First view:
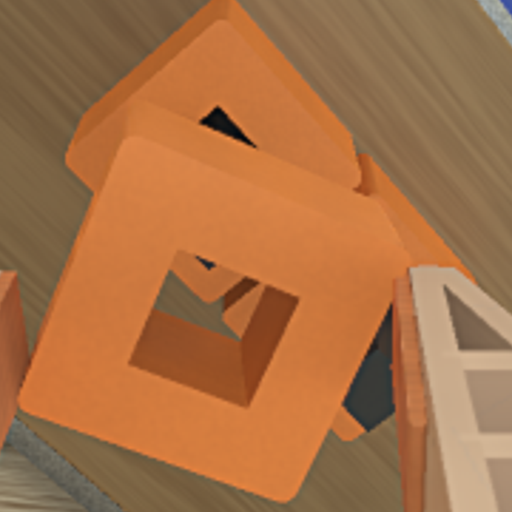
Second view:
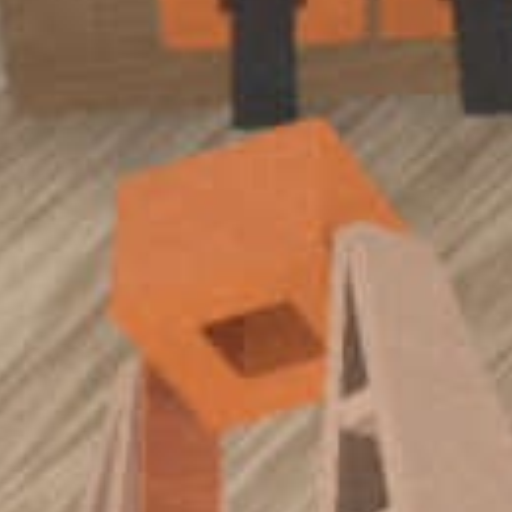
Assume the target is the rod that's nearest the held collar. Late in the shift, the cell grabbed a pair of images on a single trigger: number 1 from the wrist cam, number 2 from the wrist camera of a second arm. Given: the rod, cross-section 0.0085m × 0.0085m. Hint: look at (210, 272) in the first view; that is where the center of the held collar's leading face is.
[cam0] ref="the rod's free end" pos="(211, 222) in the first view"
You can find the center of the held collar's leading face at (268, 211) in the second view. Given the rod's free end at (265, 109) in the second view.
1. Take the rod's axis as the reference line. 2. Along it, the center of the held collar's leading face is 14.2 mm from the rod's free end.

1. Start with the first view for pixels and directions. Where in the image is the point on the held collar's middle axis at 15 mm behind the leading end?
(213, 321)
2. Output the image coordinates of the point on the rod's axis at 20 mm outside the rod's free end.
(206, 295)
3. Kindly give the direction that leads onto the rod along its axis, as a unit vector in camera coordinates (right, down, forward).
[-0.07, -0.46, 0.89]
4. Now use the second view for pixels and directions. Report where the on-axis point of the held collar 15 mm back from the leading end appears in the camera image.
(266, 321)
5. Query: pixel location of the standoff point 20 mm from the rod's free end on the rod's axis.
(269, 256)
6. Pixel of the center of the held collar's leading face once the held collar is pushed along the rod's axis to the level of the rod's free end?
(265, 108)
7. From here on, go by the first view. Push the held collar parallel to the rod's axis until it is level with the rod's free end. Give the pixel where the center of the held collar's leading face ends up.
(213, 222)
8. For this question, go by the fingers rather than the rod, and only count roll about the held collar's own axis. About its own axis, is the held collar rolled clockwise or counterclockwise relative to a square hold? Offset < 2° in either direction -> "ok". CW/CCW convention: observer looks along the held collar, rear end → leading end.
clockwise
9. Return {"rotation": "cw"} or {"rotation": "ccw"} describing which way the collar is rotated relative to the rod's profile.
{"rotation": "ccw"}
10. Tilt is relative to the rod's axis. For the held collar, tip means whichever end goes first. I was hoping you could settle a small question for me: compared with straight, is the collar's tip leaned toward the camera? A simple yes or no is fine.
No
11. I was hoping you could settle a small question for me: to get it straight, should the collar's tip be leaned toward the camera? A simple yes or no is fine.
Yes
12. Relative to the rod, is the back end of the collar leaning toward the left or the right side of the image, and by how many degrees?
Toward the right side, 2 degrees
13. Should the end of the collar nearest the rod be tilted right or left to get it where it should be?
right
